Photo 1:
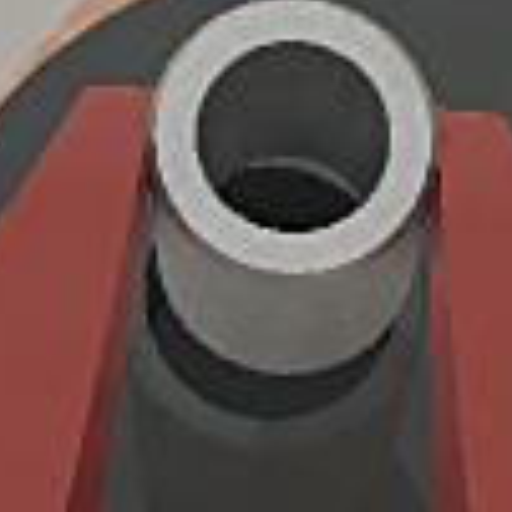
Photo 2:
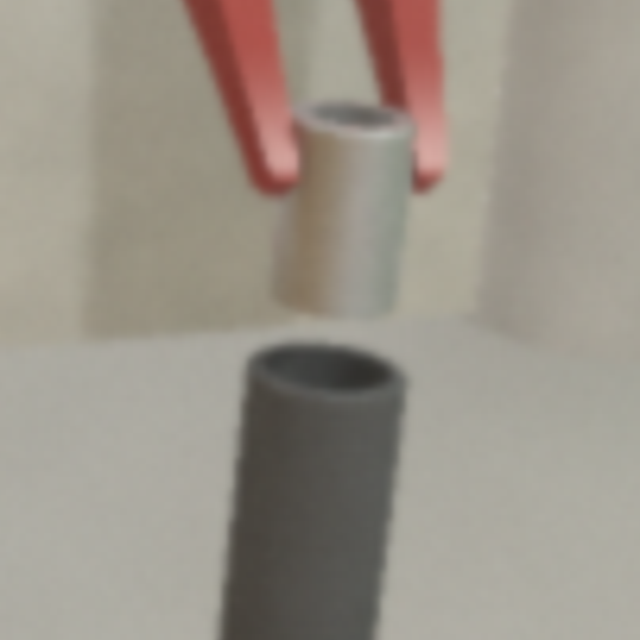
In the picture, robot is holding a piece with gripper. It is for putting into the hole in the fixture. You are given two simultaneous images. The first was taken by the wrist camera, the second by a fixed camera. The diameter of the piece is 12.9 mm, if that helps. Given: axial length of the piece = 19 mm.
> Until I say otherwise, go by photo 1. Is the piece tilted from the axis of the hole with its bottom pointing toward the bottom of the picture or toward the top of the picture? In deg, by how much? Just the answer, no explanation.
0°

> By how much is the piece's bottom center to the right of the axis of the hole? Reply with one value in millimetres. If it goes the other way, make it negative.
0.7

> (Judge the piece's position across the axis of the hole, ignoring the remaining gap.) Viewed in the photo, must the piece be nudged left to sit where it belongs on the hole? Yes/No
Yes
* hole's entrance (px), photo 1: [270, 290]
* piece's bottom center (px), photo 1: [286, 241]
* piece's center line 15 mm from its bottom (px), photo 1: [291, 160]
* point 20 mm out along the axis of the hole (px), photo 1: [275, 189]
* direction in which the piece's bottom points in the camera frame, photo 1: [0.02, 0.45, 0.89]
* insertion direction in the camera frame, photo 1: [0.02, 0.45, 0.89]
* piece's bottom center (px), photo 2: [332, 298]
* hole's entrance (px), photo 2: [327, 368]
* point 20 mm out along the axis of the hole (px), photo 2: [348, 179]
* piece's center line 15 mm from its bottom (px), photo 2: [348, 154]
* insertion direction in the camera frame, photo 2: [-0.10, 0.95, 0.28]
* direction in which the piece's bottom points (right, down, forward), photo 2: [-0.10, 0.95, 0.28]
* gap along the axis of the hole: 7.8 mm
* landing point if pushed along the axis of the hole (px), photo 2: [324, 370]
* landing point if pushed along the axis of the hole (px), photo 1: [283, 278]

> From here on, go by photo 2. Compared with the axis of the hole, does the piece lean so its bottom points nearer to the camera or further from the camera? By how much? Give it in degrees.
0°
